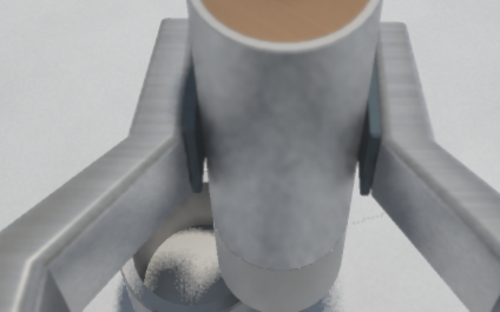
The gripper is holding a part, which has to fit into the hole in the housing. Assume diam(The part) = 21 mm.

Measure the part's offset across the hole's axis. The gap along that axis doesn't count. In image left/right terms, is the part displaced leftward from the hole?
No
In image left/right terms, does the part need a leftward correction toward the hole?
Yes
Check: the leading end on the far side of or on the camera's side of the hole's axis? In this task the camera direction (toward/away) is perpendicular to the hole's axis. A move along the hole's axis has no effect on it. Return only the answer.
Camera's side
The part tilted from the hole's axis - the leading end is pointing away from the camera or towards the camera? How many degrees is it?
0 degrees
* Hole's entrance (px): (196, 240)
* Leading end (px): (279, 250)
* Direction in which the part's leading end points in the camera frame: [-0.01, 0.69, 0.73]
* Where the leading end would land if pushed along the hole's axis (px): (279, 257)
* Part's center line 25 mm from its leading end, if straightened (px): (281, 178)
